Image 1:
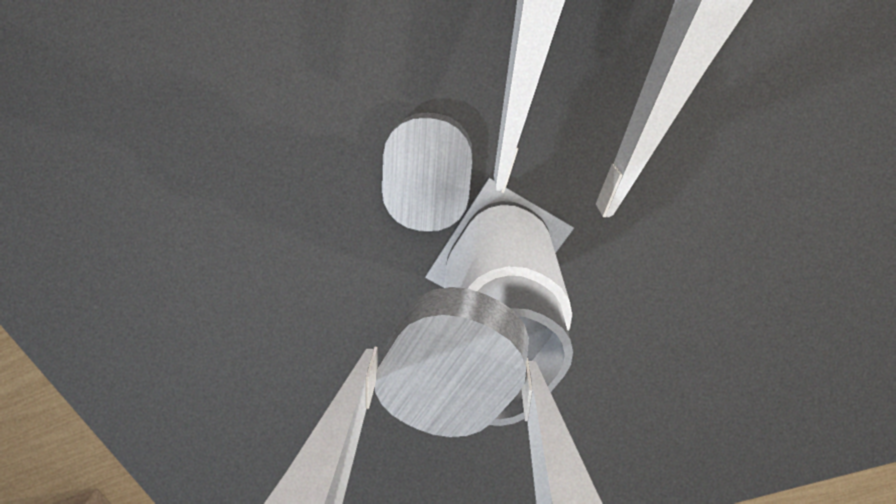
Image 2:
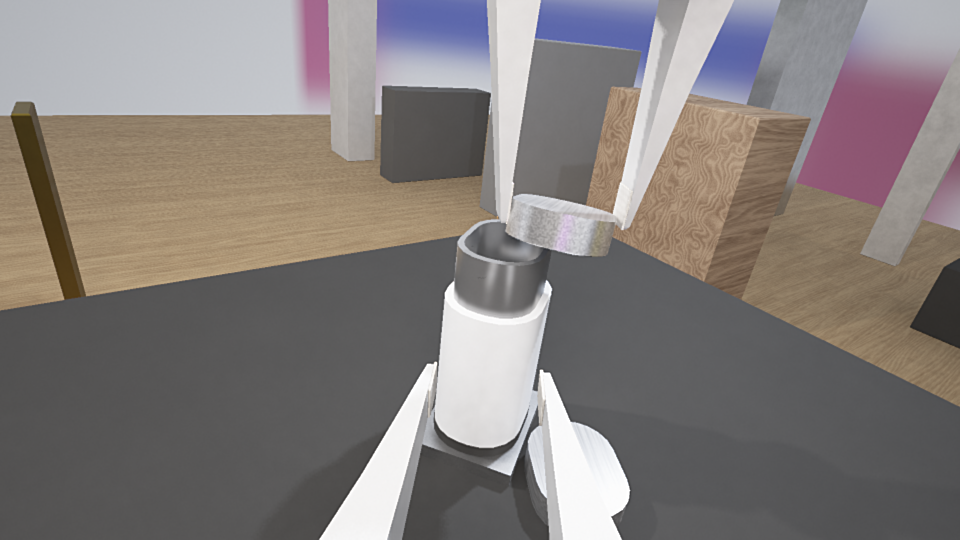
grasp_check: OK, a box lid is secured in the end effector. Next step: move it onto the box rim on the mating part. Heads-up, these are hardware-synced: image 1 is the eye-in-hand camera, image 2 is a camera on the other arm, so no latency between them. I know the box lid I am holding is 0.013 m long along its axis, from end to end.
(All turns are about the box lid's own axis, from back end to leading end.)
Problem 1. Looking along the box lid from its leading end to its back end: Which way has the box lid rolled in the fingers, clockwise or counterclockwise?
counterclockwise
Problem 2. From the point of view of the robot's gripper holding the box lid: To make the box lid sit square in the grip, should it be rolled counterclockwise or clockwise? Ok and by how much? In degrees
counterclockwise, 23.4°
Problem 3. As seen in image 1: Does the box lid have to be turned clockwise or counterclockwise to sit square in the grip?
counterclockwise
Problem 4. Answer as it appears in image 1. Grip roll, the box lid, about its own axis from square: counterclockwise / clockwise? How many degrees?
clockwise, 23.4°
